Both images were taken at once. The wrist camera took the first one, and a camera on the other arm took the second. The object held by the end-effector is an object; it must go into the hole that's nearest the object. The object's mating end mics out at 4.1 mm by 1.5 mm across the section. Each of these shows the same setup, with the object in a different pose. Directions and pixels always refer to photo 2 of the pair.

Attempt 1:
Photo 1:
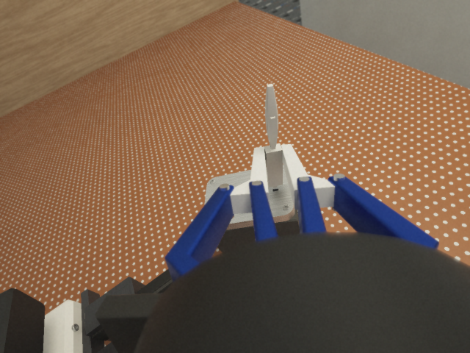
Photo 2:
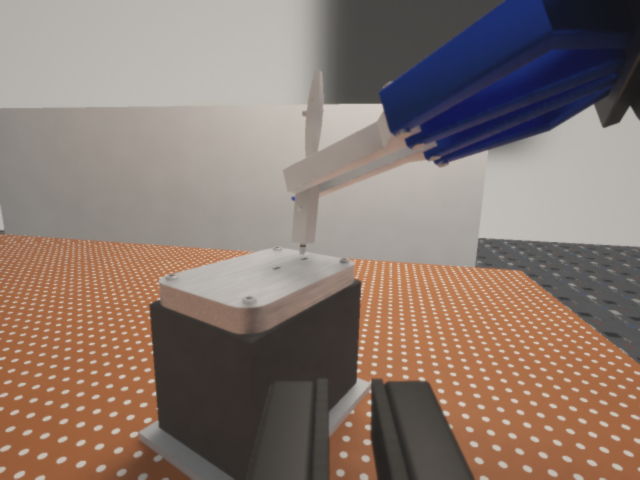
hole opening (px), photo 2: [303, 258]
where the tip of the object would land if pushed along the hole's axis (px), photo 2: [302, 258]

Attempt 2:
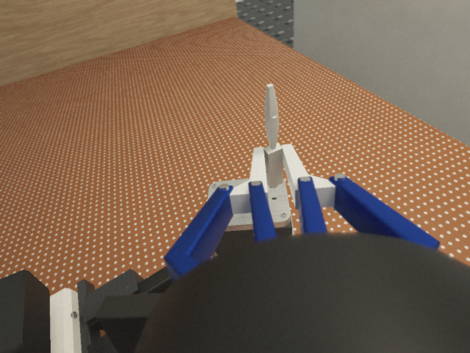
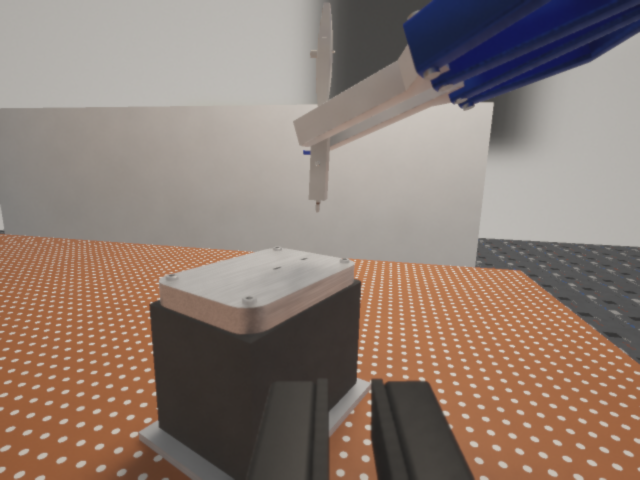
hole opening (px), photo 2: [303, 258]
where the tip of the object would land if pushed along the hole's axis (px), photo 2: [316, 260]

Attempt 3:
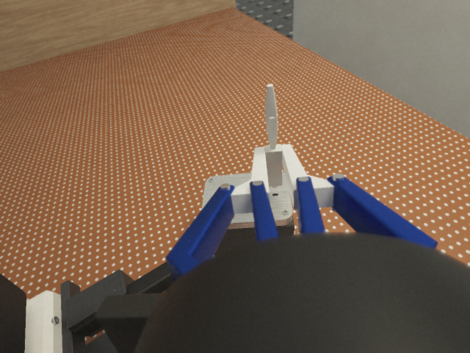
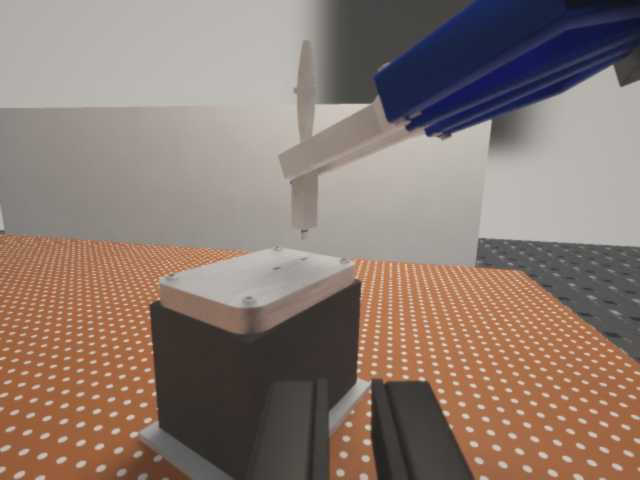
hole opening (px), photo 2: [303, 258]
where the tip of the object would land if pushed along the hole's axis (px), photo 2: [303, 258]

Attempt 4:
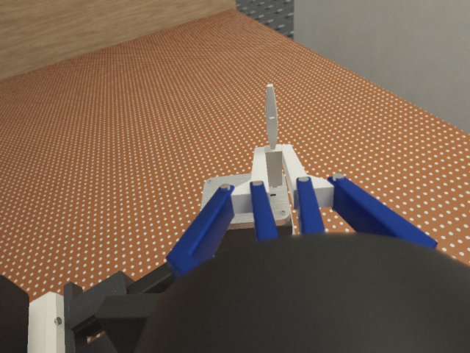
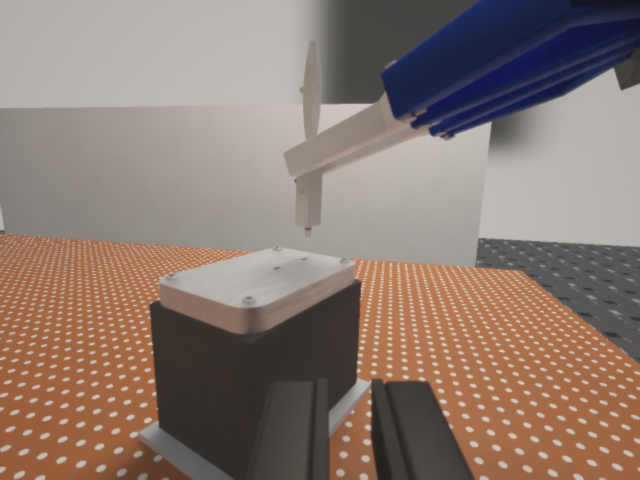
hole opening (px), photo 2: [303, 258]
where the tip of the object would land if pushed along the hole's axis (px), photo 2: [307, 258]

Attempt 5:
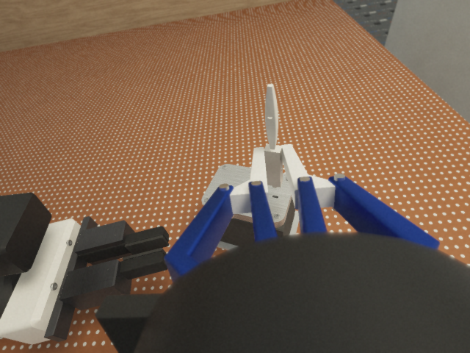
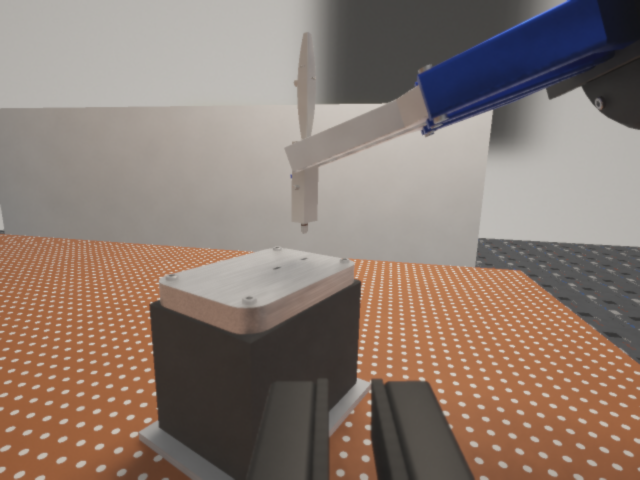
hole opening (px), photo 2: [303, 258]
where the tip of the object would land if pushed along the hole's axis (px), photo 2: [304, 258]
